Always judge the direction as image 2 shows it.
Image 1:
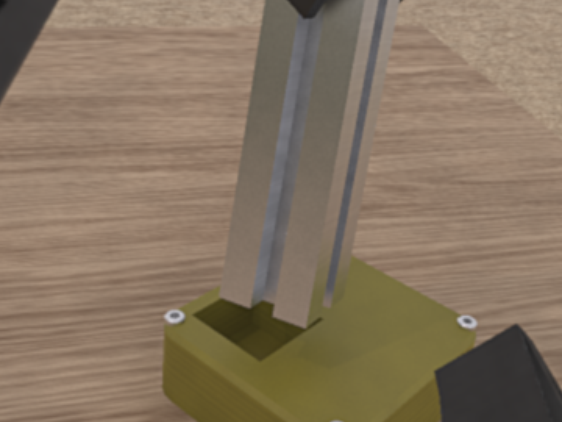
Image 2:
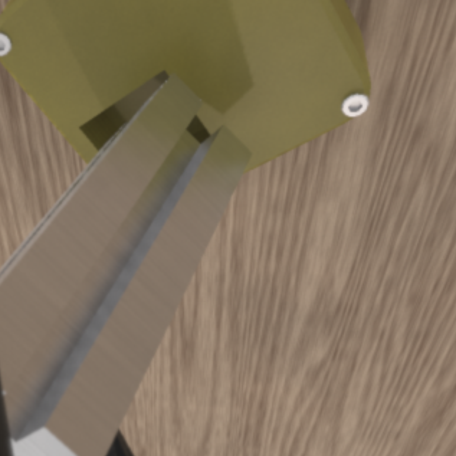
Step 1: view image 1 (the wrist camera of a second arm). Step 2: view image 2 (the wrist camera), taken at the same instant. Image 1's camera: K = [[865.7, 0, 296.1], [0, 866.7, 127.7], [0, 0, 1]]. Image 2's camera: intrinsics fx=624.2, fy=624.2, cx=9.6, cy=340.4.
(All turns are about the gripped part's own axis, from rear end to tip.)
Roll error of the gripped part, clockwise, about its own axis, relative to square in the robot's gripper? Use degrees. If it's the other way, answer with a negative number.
-14.2
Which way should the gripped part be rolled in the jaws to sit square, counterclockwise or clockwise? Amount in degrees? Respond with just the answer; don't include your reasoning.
clockwise, 14.2°
